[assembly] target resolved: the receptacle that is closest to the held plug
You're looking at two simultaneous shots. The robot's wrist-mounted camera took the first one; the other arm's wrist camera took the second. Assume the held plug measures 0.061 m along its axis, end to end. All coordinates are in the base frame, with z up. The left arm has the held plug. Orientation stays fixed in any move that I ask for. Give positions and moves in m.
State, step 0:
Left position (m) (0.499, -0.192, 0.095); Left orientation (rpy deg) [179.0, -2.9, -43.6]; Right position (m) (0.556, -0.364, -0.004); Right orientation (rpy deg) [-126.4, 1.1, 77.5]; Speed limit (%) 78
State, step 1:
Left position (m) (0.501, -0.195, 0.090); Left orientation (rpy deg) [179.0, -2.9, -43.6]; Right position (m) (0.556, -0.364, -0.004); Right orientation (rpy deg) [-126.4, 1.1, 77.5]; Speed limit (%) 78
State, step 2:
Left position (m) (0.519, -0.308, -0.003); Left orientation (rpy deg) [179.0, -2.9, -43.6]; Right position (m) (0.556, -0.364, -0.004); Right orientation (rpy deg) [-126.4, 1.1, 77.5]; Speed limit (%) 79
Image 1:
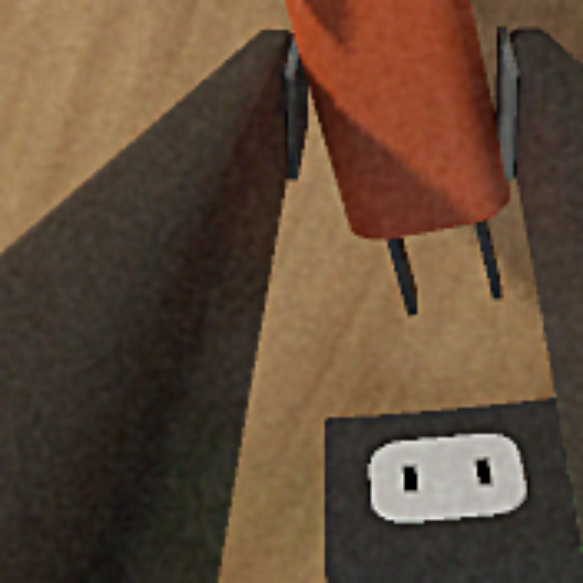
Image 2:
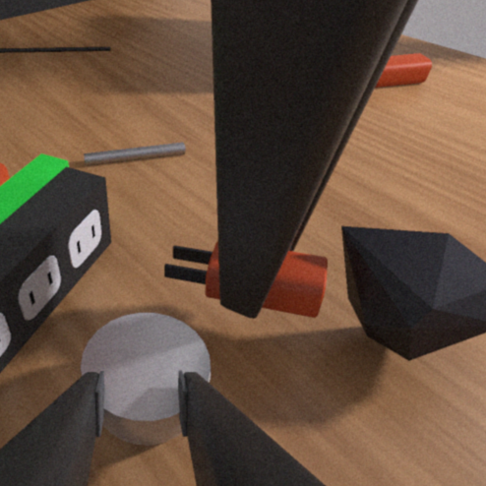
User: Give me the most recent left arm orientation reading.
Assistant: [179.0, -2.9, -43.6]
